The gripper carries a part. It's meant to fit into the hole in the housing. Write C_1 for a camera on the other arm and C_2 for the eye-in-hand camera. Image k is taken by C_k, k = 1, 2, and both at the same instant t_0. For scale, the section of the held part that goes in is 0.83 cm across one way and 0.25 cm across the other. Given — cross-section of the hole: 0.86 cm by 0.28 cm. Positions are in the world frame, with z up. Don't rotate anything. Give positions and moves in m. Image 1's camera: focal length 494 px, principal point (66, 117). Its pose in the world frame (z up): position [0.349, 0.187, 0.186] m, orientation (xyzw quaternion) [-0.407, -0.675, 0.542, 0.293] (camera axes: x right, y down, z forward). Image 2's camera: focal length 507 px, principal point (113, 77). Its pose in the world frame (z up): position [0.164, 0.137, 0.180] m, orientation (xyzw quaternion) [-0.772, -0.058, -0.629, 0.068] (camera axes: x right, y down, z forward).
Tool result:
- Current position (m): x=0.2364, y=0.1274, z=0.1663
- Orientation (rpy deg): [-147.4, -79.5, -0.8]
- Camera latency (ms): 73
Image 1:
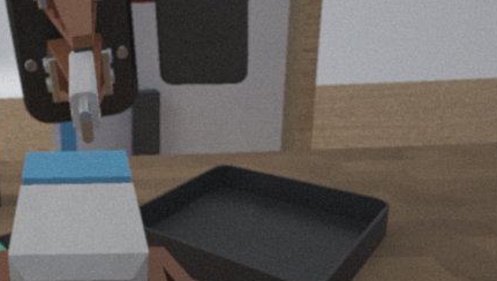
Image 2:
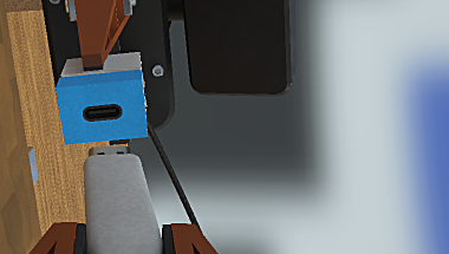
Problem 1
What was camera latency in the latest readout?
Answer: 73 ms
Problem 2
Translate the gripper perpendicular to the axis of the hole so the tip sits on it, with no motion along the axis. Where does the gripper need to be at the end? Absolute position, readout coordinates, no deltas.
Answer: x=0.2372, y=0.1251, z=0.1634
